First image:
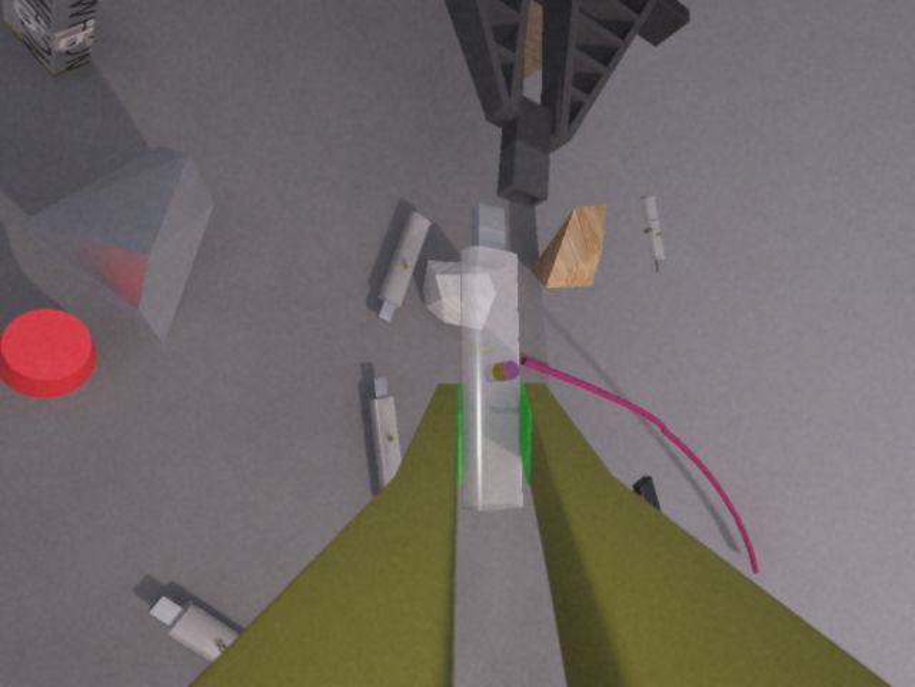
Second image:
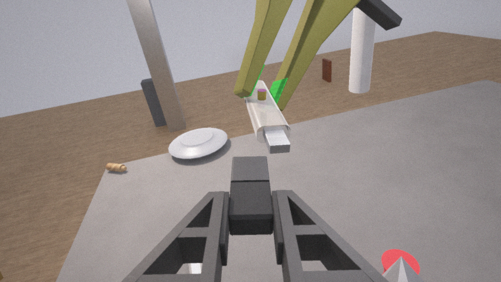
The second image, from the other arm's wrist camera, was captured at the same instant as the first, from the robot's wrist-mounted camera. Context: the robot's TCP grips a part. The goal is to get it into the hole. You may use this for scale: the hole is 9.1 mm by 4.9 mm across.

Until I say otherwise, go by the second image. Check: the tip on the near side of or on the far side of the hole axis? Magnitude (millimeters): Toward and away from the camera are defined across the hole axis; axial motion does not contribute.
0 mm

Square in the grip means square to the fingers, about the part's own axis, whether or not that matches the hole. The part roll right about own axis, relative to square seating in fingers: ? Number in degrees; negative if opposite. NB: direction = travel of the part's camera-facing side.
-31

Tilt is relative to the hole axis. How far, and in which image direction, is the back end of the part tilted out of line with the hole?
7° to the left

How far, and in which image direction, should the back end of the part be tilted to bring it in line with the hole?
7° to the right
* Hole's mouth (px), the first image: [522, 197]
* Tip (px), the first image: [487, 208]
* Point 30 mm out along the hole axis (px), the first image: [515, 304]
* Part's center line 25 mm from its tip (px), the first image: [489, 306]
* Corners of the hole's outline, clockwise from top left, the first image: [503, 195], [514, 187], [541, 199], [529, 205]
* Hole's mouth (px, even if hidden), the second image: [249, 165]
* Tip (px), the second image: [280, 149]
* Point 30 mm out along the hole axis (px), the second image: [249, 126]
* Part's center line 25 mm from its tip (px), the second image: [267, 120]
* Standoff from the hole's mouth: 8 mm
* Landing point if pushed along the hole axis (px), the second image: [282, 161]
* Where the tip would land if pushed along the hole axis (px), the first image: [490, 180]

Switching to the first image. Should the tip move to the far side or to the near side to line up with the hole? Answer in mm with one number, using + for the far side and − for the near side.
8

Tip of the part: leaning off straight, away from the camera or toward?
Toward
